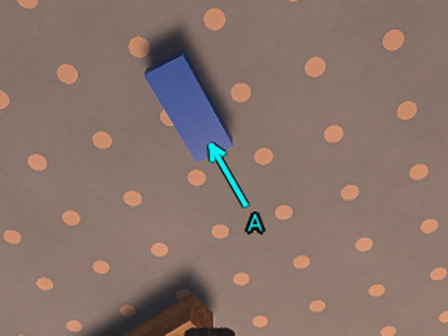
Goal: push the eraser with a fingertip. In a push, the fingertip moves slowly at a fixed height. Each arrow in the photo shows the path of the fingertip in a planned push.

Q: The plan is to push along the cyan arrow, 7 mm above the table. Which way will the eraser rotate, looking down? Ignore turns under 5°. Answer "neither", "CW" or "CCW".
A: neither
